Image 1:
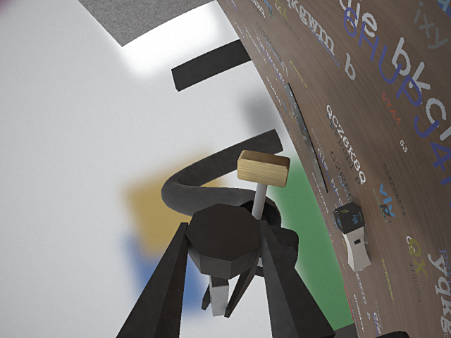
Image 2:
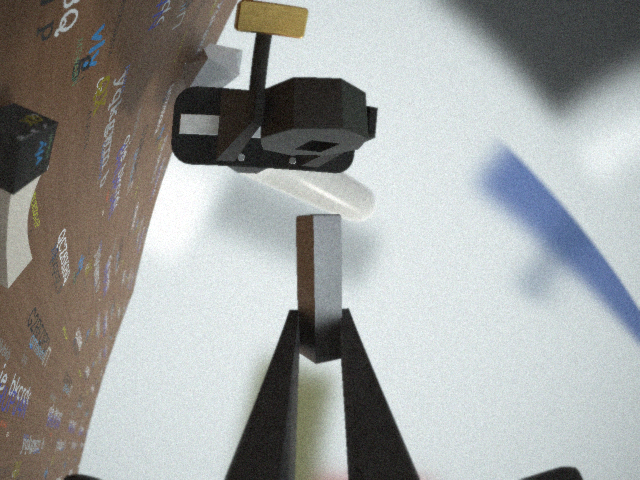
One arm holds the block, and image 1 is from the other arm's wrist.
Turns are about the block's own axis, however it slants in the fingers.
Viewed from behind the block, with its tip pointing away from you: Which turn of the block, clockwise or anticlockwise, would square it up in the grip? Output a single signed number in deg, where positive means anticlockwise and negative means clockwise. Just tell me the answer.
28.8
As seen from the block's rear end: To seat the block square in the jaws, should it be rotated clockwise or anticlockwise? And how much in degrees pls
28.8° anticlockwise
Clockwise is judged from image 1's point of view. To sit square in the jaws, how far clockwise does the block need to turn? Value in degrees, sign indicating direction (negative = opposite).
28.8
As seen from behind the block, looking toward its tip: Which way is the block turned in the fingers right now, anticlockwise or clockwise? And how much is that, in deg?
28.8° clockwise
